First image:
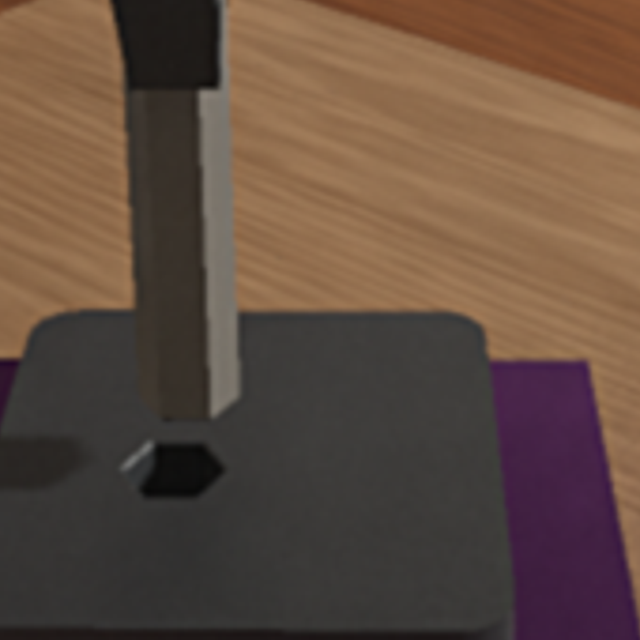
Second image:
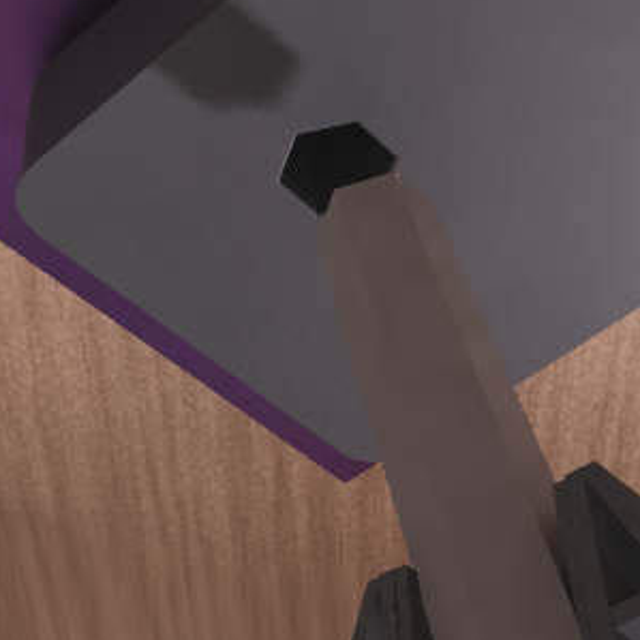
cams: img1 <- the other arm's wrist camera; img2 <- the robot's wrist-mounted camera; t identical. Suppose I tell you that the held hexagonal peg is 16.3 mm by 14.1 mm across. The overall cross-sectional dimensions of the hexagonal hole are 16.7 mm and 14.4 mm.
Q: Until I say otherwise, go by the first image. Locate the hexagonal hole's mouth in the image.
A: (174, 468)
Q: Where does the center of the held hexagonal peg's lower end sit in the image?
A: (189, 402)
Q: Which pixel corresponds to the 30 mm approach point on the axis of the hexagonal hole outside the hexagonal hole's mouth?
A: (164, 310)
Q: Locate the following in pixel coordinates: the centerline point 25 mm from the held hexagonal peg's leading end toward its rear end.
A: (183, 259)
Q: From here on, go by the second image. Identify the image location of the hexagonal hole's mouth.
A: (336, 170)
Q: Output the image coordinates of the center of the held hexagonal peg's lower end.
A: (373, 218)
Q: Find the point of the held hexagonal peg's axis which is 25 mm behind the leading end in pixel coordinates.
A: (417, 337)
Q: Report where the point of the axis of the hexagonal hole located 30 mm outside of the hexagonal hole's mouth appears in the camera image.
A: (359, 318)
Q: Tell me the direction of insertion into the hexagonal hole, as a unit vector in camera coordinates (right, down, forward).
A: [-0.05, -0.59, 0.81]
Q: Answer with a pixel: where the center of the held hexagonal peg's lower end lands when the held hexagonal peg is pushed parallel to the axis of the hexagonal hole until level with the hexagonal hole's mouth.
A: (364, 169)
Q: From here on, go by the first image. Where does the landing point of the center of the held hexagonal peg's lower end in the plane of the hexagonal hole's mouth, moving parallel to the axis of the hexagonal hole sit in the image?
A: (192, 458)
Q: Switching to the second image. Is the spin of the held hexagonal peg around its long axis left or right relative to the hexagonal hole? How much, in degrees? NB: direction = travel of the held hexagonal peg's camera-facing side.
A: 1.3° left
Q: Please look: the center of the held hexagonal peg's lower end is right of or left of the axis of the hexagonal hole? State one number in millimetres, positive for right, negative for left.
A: 3.9
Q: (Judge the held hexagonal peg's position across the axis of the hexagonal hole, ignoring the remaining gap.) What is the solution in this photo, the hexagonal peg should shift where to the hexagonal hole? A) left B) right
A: A
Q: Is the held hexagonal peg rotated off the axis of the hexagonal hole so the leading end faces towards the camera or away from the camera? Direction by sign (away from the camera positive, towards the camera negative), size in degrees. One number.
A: 3.7
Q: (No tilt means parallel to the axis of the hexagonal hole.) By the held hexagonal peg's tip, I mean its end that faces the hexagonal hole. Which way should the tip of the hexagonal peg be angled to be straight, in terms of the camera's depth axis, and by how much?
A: Toward the camera, 3.7°
